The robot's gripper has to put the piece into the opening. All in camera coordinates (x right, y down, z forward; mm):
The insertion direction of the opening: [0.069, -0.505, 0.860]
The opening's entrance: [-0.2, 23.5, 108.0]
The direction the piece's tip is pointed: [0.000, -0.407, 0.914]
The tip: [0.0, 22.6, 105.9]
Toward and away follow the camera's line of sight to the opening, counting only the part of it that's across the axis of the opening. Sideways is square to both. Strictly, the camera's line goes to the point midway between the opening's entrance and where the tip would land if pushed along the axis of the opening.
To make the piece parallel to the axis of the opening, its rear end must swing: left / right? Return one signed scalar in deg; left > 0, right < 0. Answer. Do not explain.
3

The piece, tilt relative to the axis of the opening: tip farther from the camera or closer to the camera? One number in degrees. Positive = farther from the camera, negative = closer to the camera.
7

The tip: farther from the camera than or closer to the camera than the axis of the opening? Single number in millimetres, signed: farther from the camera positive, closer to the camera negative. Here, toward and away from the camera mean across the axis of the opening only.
-1.9
